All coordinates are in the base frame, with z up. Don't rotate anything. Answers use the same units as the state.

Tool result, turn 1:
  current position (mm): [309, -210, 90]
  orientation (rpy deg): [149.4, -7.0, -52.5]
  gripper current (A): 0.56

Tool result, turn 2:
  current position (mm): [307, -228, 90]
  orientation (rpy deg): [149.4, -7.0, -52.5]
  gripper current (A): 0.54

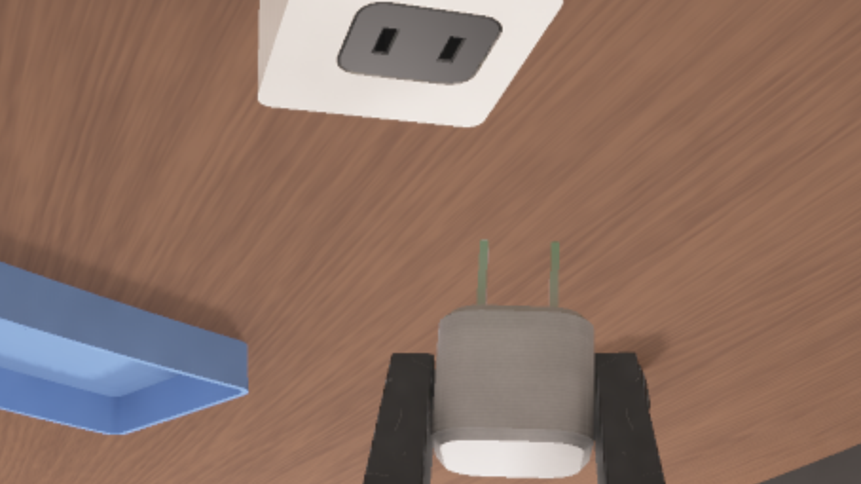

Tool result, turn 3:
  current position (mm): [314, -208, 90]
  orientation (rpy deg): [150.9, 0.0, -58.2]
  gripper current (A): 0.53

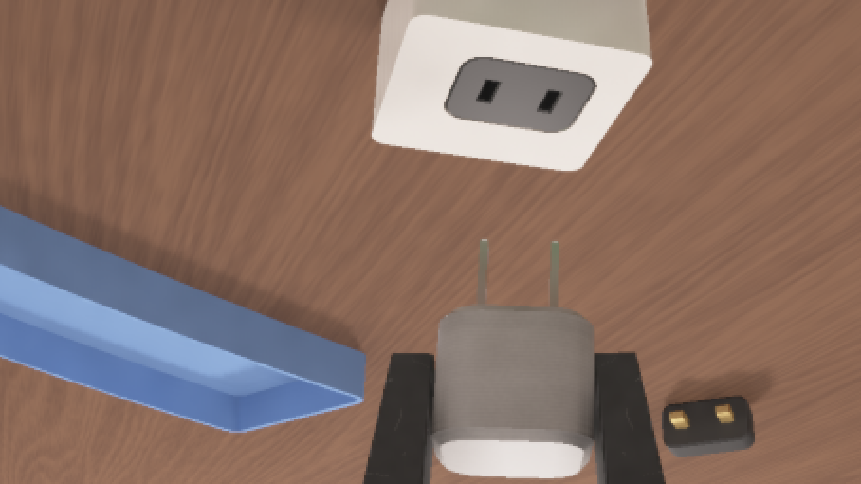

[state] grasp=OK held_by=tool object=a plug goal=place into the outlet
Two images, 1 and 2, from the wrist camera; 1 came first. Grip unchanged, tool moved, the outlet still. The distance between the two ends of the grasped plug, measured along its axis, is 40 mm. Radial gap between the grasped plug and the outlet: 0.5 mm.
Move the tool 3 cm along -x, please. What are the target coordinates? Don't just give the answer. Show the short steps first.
Now at [314, -208, 90]
Move by [-30, 0, 0]
x: 314 - 30 = 284
y: -208 + 0 = -208
z: 90 + 0 = 90
Final answer: [284, -208, 90]
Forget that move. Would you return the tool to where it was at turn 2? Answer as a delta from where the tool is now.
[-7, -20, 0]
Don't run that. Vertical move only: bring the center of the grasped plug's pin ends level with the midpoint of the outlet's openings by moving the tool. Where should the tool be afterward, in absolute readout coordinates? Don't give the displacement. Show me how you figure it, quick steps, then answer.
Now at [314, -208, 90]
Move by [0, 0, -33]
x: 314 + 0 = 314
y: -208 + 0 = -208
z: 90 - 33 = 57
Final answer: [314, -208, 57]
